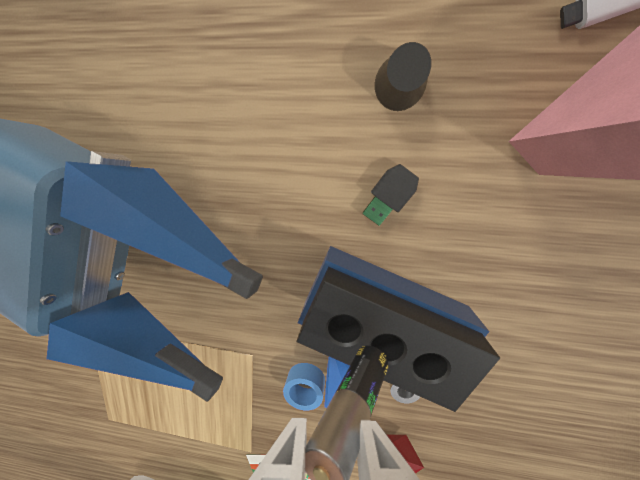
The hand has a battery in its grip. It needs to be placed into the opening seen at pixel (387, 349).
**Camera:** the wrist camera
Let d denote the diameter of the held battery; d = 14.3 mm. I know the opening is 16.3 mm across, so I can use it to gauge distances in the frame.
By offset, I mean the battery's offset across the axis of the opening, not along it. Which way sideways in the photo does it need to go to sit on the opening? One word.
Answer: right

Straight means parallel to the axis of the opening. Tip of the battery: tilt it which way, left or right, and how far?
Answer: 19° to the left

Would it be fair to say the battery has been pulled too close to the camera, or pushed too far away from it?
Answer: pulled

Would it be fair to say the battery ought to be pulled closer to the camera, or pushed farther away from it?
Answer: pushed

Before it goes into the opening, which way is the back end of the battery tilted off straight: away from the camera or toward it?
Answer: The back end is tilted 6° toward the camera.

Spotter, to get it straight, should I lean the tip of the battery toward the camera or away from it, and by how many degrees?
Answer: Toward the camera, 6°

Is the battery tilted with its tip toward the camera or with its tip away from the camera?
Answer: It's tilted 6° with its tip away from the camera.
